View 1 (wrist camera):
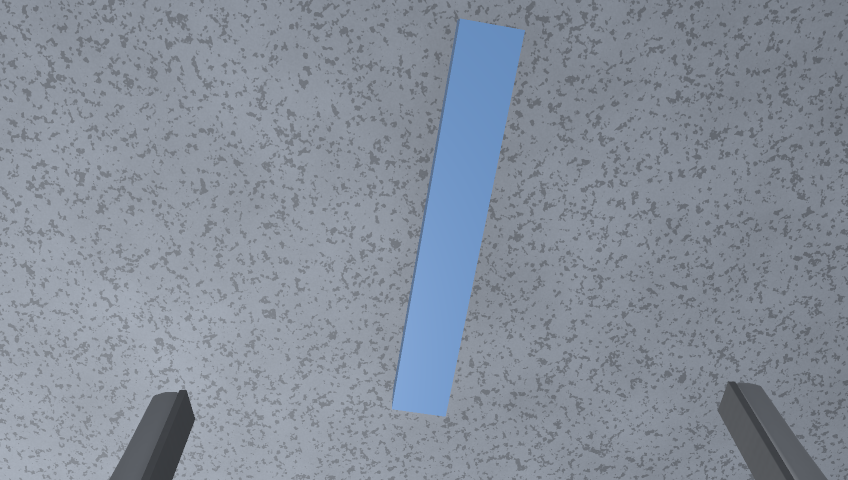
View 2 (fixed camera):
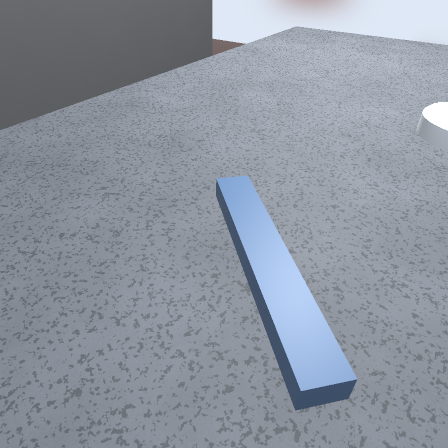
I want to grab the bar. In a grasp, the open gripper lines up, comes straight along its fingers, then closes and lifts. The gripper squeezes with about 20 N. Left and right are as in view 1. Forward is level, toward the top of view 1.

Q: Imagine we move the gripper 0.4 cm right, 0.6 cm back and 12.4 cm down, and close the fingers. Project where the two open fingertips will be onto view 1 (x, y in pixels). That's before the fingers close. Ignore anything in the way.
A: (318, 233) and (573, 230)

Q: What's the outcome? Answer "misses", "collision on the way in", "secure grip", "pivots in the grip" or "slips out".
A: secure grip
